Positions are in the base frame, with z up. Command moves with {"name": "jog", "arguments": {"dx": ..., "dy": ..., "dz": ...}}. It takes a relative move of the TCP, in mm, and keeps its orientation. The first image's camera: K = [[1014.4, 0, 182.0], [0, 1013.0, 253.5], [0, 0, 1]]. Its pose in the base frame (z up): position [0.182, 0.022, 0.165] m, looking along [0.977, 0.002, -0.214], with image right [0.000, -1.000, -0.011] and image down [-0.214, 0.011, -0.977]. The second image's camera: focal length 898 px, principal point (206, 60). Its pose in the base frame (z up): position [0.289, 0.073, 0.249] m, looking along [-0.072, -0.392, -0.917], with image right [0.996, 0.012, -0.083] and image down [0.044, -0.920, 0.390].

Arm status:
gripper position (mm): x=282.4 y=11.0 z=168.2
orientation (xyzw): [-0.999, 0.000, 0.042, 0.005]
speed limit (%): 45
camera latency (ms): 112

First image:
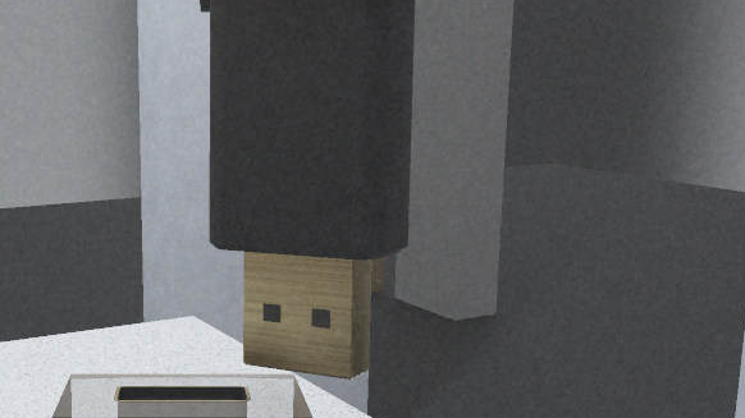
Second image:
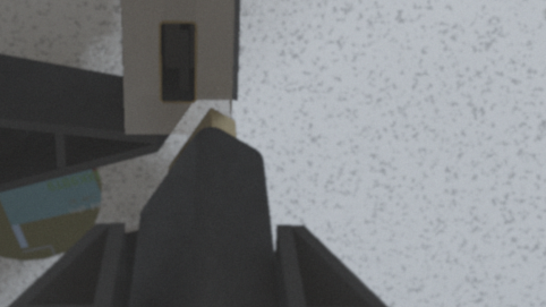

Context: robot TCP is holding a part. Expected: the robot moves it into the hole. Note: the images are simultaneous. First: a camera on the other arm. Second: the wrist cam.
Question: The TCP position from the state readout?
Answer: x=282.4 y=11.0 z=168.2

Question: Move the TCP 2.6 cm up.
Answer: {"name": "jog", "arguments": {"dx": 0.0, "dy": 0.0, "dz": 26.0}}

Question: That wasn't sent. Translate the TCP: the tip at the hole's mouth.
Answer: {"name": "jog", "arguments": {"dx": -3.6, "dy": 12.3, "dz": -1.3}}
